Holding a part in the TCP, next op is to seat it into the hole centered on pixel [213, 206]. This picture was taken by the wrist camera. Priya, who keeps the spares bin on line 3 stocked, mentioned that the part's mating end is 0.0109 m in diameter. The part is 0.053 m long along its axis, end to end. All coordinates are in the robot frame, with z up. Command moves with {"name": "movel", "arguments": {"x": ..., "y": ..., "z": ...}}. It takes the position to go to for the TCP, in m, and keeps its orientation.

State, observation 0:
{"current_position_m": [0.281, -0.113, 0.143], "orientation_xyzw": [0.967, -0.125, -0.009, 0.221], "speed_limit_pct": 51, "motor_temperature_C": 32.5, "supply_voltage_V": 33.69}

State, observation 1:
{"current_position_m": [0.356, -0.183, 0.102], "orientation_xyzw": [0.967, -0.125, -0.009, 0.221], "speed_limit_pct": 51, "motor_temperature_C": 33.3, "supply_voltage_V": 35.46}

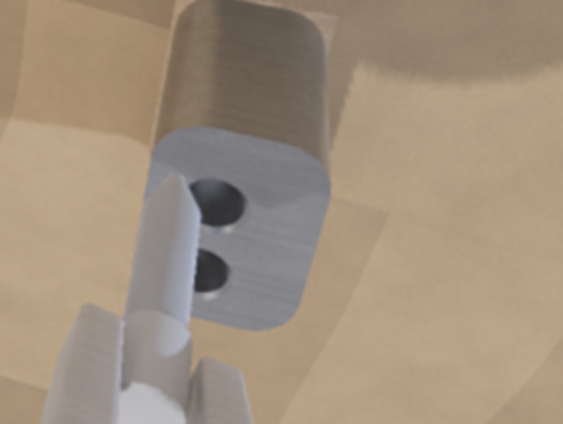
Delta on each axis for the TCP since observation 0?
[0.075, -0.070, -0.041]
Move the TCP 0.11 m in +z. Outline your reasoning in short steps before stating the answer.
Now at [0.356, -0.183, 0.102]
Move by [0.000, 0.000, 0.110]
x: 0.356 + 0.000 = 0.356
y: -0.183 + 0.000 = -0.183
z: 0.102 + 0.110 = 0.212
=> {"name": "movel", "arguments": {"x": 0.356, "y": -0.183, "z": 0.212}}
